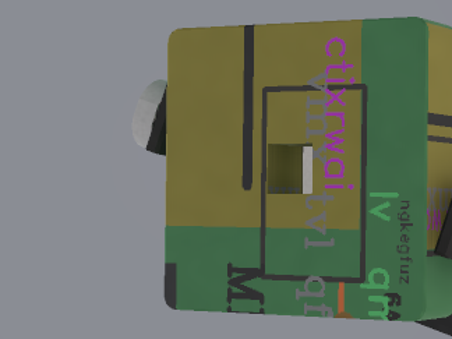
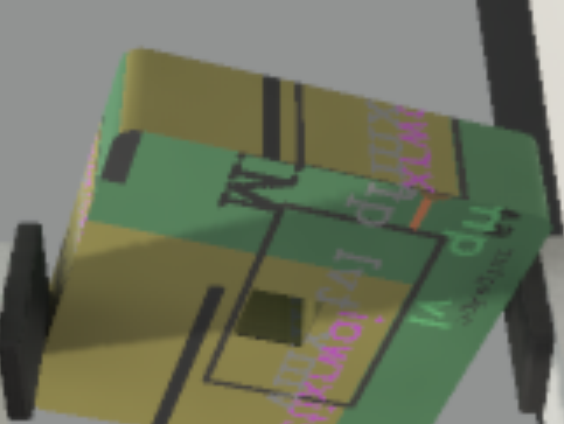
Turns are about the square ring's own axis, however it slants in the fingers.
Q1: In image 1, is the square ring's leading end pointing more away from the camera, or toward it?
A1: Toward

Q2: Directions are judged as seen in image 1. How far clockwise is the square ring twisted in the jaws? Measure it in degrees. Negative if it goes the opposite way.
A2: -17

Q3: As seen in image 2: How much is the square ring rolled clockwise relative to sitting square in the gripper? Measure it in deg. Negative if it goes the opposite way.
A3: 17
